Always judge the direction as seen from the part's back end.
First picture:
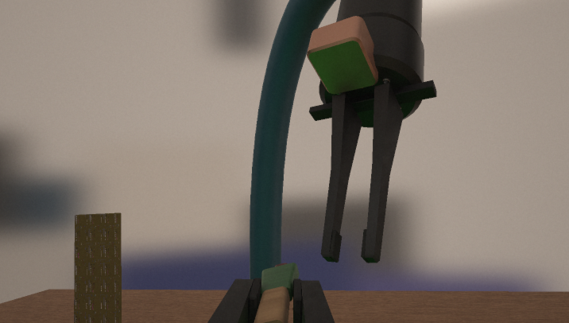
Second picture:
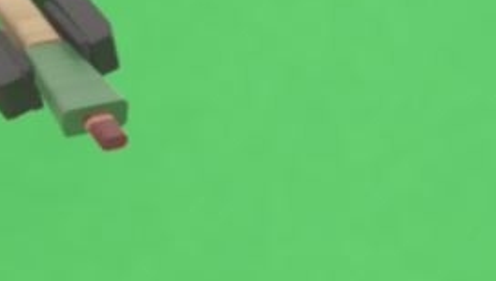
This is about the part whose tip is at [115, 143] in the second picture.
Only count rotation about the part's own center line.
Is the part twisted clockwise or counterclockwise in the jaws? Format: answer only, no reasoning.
counterclockwise
